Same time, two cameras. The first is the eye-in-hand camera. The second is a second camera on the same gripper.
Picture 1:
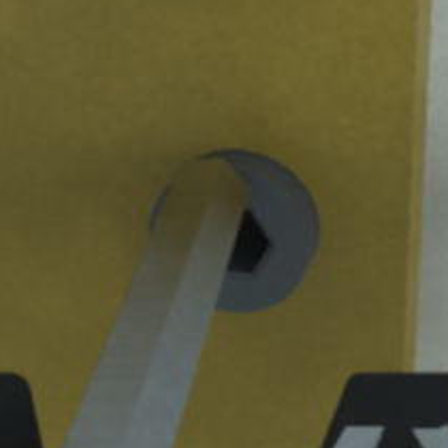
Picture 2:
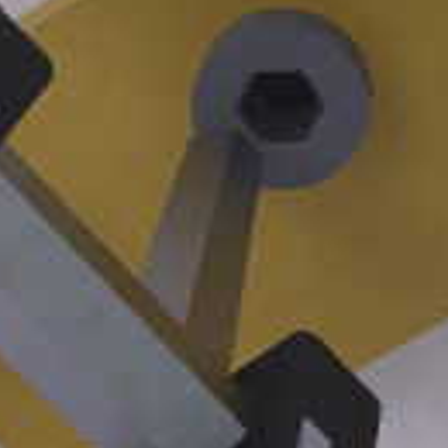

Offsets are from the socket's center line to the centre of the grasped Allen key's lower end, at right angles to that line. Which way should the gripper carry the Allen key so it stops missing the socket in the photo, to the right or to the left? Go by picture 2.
It should carry it to the right.
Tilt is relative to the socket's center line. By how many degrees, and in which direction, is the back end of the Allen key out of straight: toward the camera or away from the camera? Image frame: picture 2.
10°, toward the camera
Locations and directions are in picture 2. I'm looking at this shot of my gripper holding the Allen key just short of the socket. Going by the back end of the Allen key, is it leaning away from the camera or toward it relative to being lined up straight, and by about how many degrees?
Toward the camera, 10°
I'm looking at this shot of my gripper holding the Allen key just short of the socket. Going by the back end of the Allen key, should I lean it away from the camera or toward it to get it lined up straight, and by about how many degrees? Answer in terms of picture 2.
Away from the camera, 10°
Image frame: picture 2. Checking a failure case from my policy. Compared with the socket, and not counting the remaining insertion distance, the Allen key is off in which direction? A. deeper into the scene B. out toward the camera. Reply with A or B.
A
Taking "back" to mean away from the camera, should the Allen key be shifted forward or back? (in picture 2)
forward
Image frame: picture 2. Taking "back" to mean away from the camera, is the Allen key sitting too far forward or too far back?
too far back
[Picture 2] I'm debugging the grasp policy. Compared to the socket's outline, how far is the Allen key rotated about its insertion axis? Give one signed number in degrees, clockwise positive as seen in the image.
-6°
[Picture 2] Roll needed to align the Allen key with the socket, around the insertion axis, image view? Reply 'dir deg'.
cw 6
